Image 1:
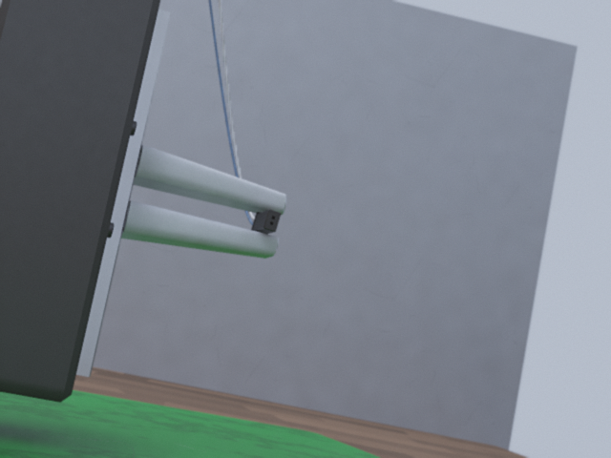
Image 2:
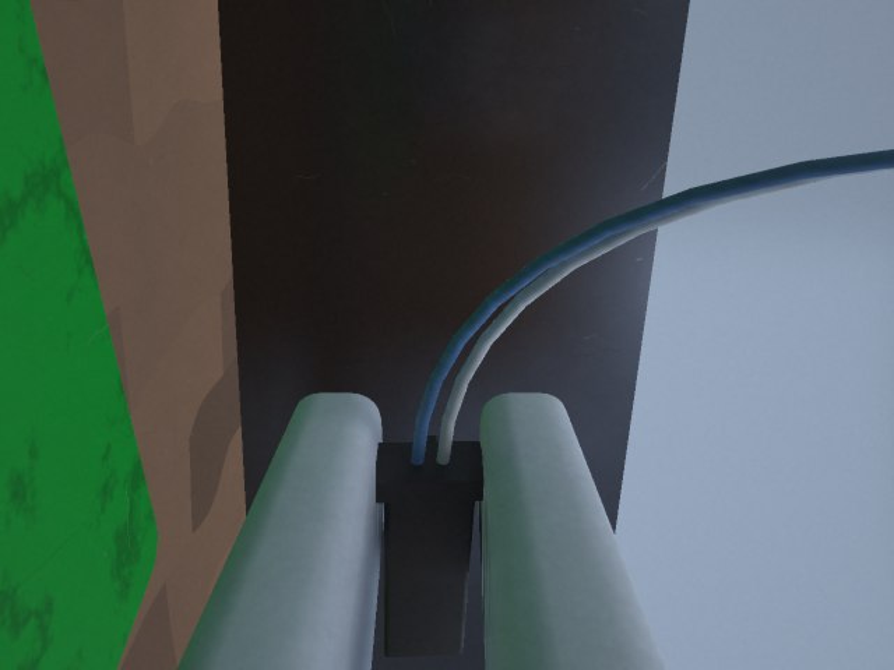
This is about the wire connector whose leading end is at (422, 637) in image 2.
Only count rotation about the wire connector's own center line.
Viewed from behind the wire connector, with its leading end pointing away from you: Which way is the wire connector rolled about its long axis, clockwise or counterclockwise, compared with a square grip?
Counterclockwise
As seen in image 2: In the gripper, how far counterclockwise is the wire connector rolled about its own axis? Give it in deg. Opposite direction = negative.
+5
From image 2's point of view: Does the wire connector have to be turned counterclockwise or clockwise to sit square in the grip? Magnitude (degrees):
Clockwise, 5 degrees
